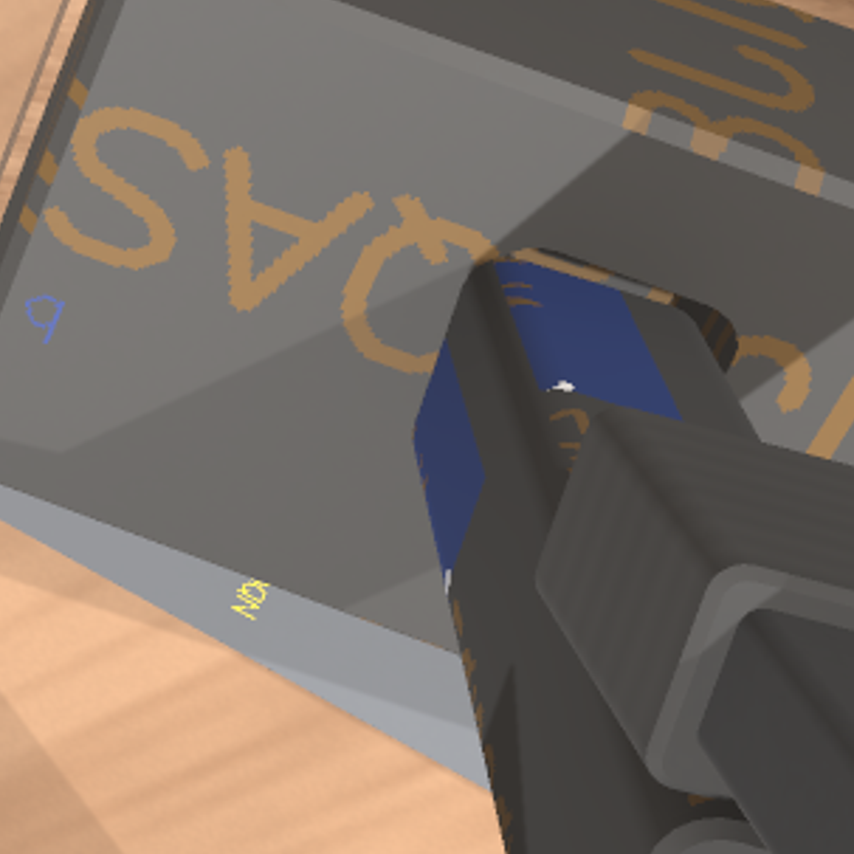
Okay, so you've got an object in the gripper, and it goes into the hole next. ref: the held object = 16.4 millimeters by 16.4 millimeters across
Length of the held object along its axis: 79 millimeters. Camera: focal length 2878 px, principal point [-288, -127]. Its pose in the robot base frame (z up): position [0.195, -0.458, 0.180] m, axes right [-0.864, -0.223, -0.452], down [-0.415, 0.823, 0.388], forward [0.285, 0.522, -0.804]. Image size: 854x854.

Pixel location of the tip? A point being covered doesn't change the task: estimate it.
[555, 389]
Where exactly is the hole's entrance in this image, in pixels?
[581, 370]
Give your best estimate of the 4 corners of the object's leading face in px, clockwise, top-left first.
[481, 254], [702, 322], [628, 524], [411, 456]
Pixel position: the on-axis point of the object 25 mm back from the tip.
[609, 533]
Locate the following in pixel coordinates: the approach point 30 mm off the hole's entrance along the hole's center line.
[584, 682]
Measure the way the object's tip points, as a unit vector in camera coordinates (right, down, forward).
[0.16, -0.17, 0.97]
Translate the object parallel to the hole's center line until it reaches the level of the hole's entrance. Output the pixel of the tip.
[555, 364]
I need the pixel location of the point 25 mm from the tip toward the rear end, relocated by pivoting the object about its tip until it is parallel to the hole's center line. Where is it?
[554, 649]
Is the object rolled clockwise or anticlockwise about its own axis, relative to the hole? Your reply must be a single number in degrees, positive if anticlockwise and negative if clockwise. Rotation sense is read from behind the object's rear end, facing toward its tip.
3
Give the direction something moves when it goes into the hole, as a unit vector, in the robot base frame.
[0.22, 0.00, -0.97]
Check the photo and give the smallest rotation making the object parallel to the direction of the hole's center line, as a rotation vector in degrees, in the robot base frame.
[-19, 0, -4]
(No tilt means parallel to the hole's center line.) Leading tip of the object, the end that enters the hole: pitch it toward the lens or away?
Toward the lens
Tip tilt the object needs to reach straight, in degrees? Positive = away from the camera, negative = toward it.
-19°
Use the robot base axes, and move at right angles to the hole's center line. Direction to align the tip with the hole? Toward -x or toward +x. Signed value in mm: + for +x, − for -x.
-1.7
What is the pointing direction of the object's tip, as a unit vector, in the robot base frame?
[0.21, 0.34, -0.92]
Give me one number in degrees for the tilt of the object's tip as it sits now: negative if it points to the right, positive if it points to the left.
+7°
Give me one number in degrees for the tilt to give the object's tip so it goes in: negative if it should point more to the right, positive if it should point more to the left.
-7°
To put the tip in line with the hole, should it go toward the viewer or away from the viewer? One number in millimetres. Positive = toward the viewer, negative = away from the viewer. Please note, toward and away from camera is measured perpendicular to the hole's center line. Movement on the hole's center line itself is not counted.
-0.4
